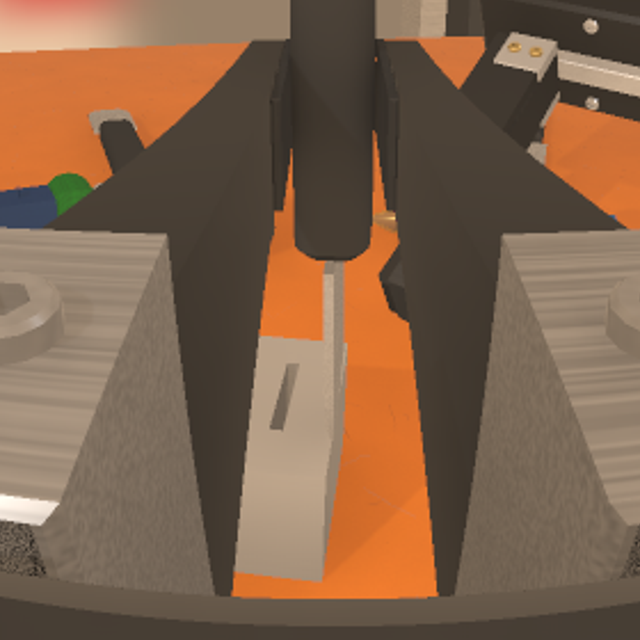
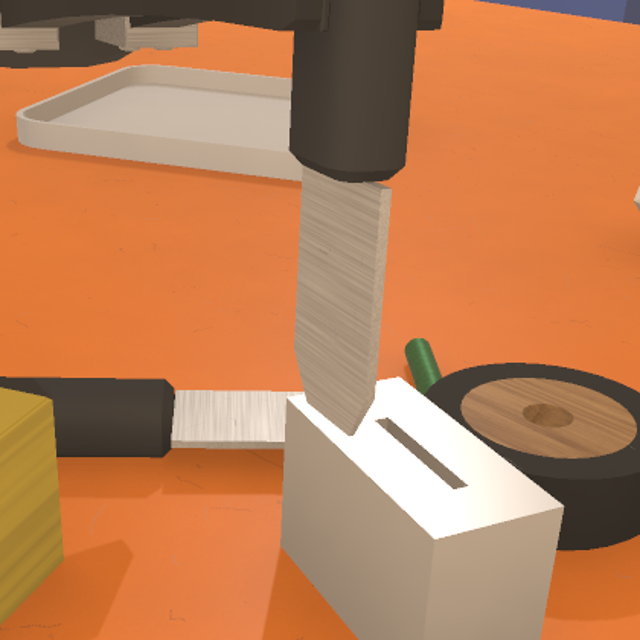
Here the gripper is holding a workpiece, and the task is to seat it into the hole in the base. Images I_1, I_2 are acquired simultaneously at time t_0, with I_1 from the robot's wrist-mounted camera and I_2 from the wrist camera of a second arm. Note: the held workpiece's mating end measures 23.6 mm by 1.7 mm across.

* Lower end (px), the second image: x=329, y=418

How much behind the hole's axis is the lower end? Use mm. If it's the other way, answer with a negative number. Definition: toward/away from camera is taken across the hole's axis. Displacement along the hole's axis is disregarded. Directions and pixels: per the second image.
2.3
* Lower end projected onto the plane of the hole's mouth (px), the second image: x=328, y=437
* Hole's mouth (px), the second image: x=419, y=451
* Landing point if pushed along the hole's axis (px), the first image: x=334, y=427

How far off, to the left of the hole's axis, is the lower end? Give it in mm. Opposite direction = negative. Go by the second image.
14.9

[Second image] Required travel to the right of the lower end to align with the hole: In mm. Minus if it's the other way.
14.9

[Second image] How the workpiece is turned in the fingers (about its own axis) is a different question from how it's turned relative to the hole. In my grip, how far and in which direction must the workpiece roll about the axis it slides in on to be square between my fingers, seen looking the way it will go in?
4.9° counterclockwise

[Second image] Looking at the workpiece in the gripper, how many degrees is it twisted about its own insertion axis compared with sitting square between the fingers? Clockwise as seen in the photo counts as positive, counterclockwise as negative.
4.9°
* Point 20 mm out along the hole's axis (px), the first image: x=285, y=316
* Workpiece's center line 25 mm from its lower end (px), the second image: x=338, y=269
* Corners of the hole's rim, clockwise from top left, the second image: x=374, y=420, x=388, y=417, x=468, y=486, x=453, y=489

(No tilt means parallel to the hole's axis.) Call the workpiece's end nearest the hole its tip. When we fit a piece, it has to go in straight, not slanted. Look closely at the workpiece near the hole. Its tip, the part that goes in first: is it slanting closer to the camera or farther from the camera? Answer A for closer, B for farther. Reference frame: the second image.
A

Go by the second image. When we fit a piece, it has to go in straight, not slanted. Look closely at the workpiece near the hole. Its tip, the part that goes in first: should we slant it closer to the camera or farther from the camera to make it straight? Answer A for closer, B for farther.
B
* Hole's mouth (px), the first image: x=285, y=394
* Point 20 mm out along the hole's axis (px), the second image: x=431, y=337
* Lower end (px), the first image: x=334, y=414
